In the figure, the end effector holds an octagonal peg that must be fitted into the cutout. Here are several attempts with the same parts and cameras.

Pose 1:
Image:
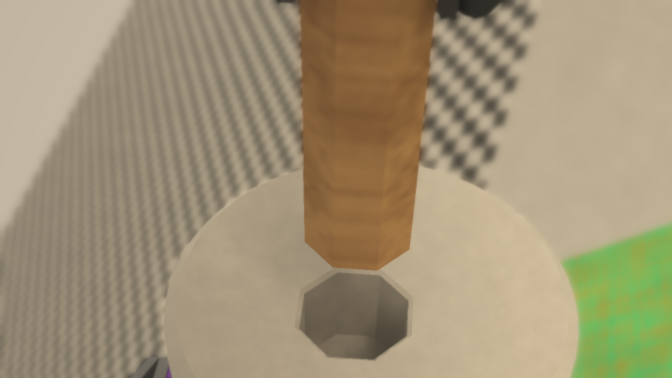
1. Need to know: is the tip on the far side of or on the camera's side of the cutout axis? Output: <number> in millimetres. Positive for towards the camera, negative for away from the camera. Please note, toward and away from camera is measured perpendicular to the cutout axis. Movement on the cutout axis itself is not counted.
0.0
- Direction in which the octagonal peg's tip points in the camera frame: [-0.10, 0.66, 0.74]
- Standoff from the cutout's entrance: 15.6 mm

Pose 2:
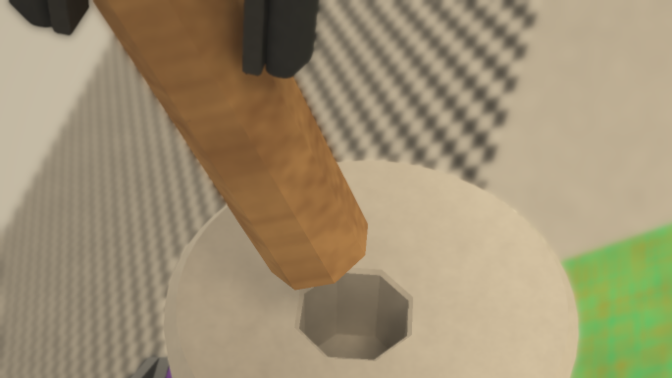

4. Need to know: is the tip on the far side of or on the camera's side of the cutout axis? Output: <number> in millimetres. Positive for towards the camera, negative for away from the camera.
-1.3
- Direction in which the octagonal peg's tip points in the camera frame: [0.27, 0.64, 0.72]
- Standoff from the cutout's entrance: 10.7 mm

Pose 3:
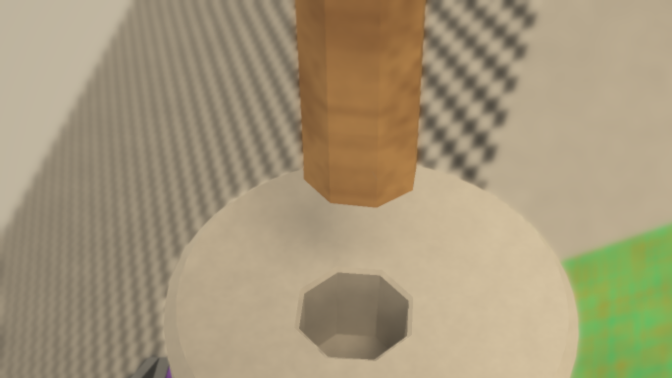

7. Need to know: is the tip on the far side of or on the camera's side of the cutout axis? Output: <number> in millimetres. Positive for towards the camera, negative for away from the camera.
-1.9
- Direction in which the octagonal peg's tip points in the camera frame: [-0.06, 0.73, 0.68]
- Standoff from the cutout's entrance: 23.1 mm

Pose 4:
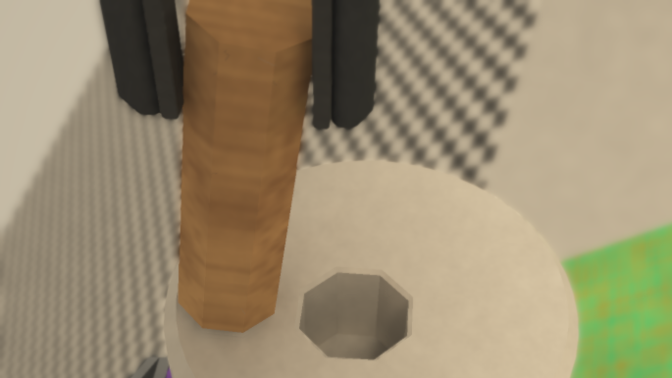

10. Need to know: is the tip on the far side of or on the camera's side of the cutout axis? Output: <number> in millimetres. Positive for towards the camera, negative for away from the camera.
-3.4
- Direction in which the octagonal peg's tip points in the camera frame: [-0.23, 0.66, 0.72]
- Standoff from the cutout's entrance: 1.0 mm

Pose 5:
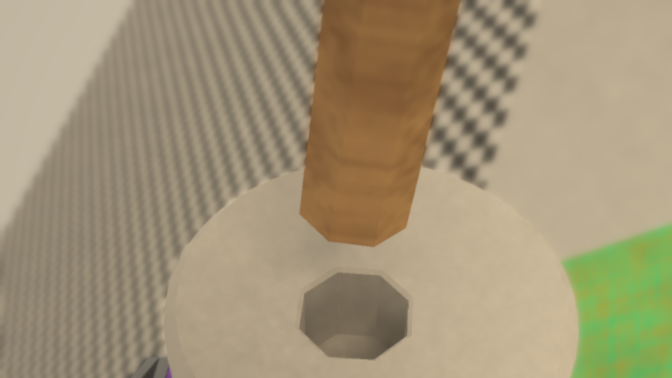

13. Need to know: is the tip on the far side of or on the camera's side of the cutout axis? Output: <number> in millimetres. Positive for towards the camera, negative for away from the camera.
-0.4
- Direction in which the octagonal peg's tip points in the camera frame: [-0.19, 0.66, 0.73]
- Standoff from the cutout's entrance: 19.1 mm

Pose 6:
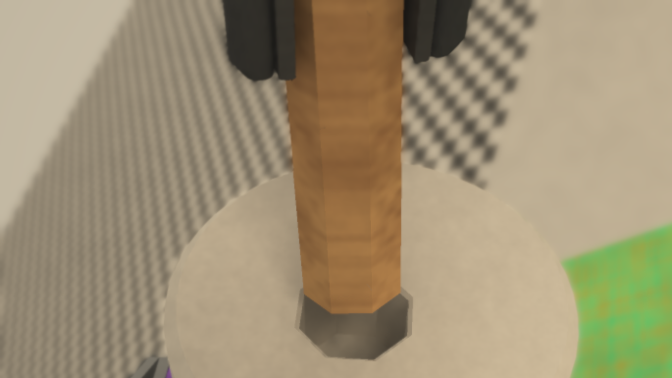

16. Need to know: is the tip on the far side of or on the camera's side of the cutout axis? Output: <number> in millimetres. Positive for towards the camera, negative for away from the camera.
-1.5
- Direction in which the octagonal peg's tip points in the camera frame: [-0.04, 0.76, 0.65]
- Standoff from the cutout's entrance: 4.7 mm

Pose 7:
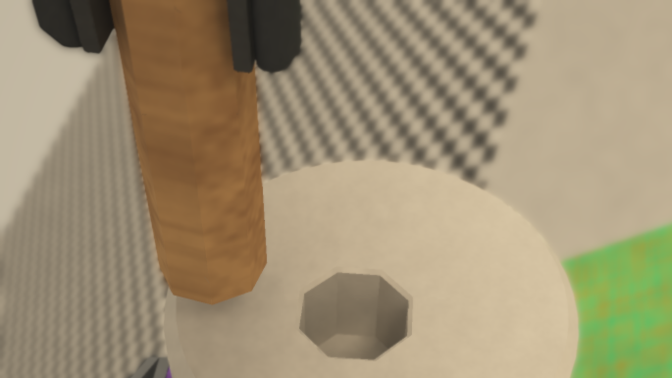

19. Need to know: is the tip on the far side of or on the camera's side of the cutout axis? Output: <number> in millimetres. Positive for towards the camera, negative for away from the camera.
-3.5
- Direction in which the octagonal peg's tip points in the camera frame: [-0.10, 0.70, 0.71]
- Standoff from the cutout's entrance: 6.5 mm

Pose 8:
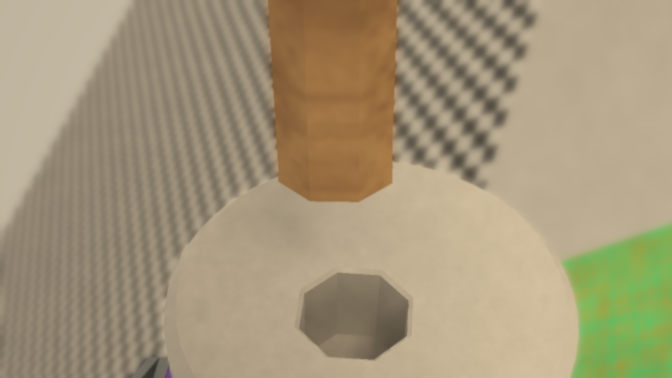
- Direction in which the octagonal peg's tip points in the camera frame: [-0.06, 0.78, 0.62]
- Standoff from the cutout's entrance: 24.9 mm
